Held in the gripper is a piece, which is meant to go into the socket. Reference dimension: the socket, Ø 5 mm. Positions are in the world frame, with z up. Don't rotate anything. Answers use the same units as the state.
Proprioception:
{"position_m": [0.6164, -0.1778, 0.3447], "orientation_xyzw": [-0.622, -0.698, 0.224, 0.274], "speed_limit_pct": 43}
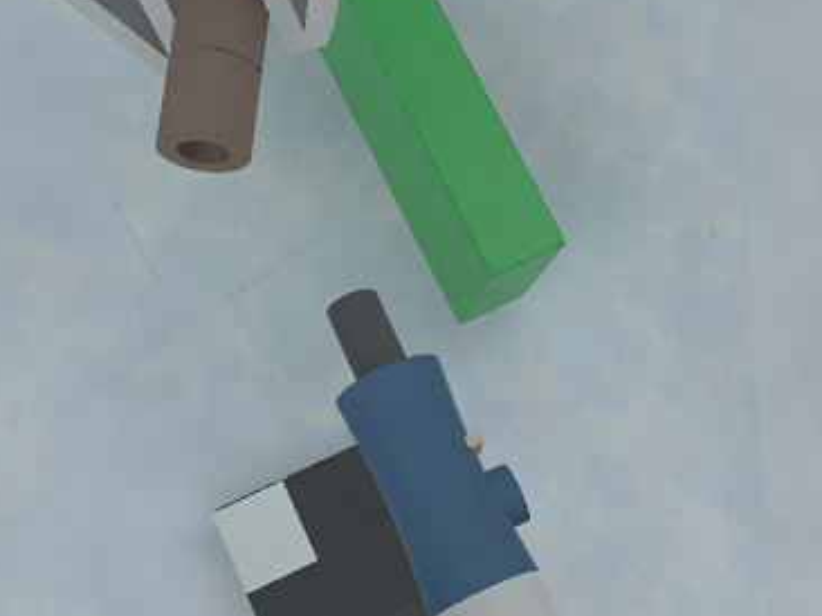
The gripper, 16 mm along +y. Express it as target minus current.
[0.0000, 0.0160, 0.0000]
